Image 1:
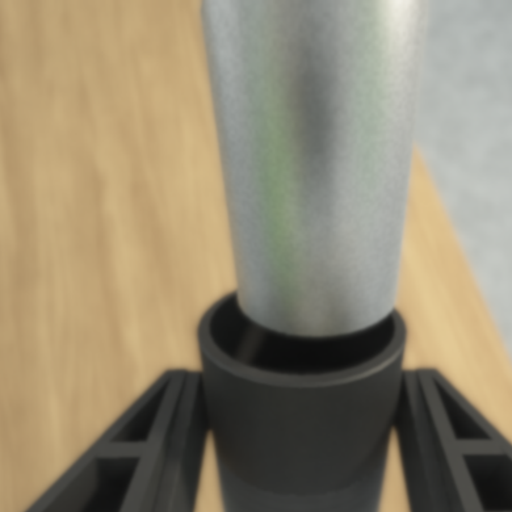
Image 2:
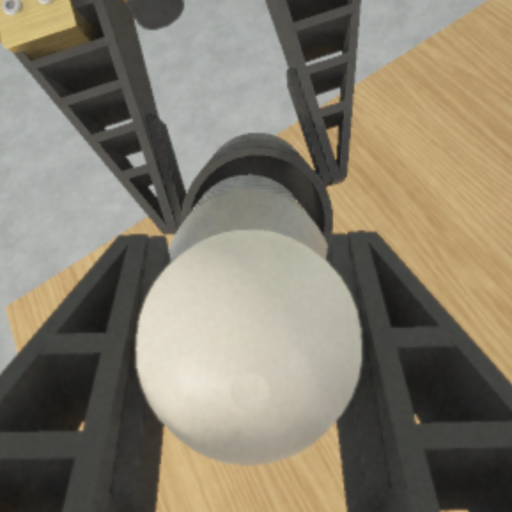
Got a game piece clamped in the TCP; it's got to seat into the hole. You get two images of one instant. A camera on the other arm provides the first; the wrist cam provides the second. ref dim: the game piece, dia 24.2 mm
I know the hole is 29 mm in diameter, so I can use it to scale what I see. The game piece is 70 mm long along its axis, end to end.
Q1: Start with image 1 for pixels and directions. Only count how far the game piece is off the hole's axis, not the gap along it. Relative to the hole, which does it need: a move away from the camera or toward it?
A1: toward
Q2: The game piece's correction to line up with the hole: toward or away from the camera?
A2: Toward
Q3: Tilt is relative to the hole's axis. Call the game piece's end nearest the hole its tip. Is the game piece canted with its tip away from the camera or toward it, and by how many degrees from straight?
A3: Tip away from the camera, 3°
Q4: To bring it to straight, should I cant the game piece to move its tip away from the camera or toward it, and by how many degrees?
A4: Tip toward the camera, 3°
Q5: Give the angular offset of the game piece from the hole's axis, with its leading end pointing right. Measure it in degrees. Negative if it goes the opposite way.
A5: 2
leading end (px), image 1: (317, 293)
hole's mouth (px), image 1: (302, 318)
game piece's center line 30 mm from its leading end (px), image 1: (314, 65)
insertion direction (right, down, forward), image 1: [-0.01, 0.87, 0.49]
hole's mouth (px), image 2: (257, 222)
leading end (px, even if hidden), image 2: (248, 232)
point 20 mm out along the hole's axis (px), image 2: (257, 246)
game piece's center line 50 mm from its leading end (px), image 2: (249, 309)
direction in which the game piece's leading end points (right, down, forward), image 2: [-0.02, -0.08, 1.00]
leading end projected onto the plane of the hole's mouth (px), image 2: (248, 228)
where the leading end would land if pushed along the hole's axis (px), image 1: (316, 316)
